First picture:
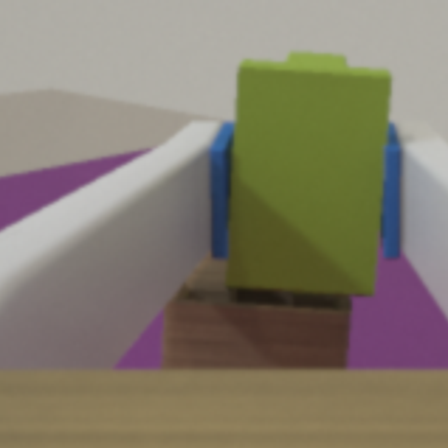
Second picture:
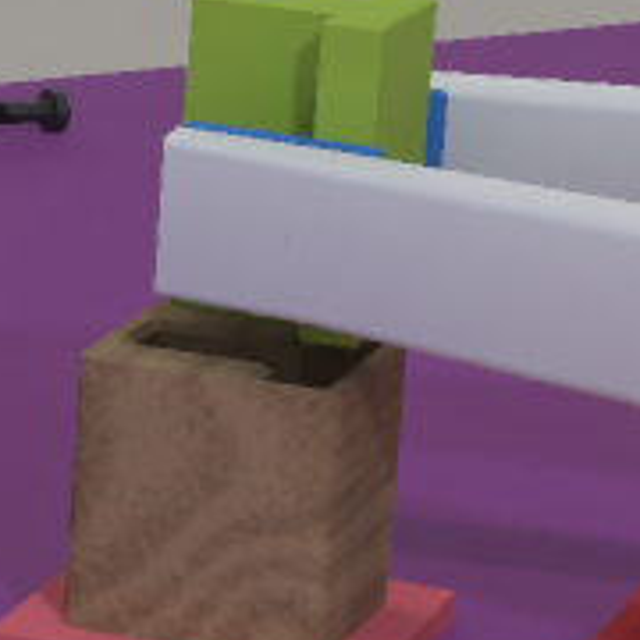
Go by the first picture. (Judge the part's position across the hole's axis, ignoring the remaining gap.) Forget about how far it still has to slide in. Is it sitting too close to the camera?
Yes
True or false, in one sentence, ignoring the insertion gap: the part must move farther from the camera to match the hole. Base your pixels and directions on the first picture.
True, it must move farther from the camera.
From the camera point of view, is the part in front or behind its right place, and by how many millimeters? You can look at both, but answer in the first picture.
In front, 2 mm
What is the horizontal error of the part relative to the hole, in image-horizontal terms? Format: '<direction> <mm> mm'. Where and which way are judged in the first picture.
right 6 mm
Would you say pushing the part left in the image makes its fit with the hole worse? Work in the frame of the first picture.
No
